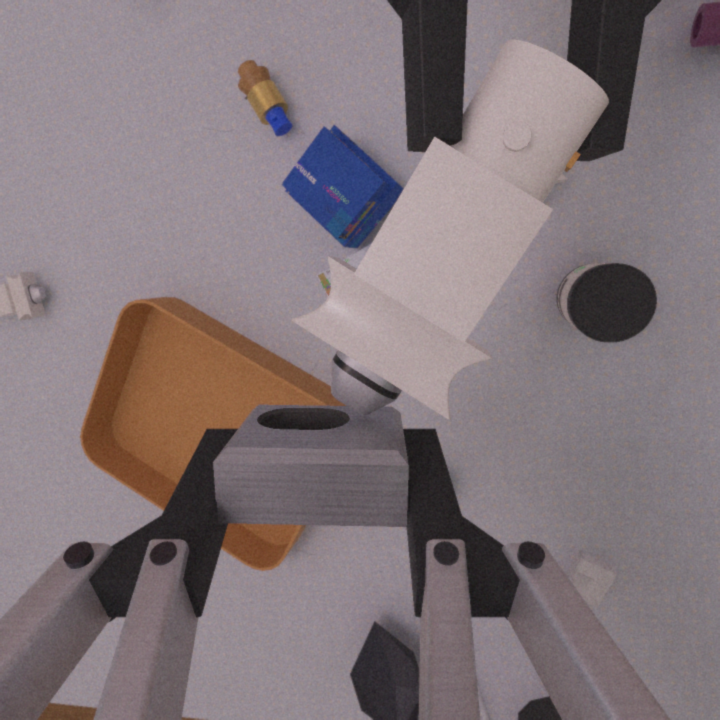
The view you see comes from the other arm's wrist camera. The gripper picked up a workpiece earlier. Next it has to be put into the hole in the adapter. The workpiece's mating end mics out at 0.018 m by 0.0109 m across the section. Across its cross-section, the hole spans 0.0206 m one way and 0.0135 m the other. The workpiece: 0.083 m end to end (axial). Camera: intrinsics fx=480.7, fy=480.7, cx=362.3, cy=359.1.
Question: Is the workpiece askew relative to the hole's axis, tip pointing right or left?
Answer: left
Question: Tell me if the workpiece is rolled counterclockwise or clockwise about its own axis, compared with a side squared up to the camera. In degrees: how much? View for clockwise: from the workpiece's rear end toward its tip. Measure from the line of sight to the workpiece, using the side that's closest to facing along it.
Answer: 0 degrees
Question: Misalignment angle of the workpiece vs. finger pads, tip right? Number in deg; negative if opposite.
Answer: -29
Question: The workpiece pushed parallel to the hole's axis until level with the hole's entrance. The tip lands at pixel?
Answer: [349, 416]
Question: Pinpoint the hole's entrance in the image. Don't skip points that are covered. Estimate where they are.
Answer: [303, 418]
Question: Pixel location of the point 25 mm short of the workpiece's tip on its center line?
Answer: [404, 315]
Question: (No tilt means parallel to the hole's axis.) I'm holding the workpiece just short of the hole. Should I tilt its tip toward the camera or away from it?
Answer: Toward the camera.
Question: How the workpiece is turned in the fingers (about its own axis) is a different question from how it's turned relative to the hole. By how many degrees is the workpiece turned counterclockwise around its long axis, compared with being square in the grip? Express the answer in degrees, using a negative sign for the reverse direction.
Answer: -21
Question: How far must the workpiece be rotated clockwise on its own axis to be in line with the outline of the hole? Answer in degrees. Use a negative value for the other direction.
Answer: -8
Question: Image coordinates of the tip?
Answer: [349, 402]
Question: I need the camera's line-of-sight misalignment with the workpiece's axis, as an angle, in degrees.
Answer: 72 degrees
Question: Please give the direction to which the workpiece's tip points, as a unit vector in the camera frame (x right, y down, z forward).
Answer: [-0.51, 0.83, 0.22]
